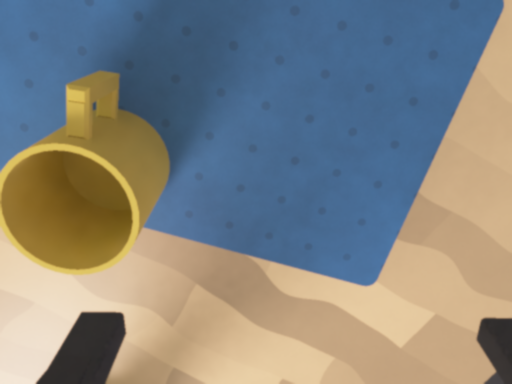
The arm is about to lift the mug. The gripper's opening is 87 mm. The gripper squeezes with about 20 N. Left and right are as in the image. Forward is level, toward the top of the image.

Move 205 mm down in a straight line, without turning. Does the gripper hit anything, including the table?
No
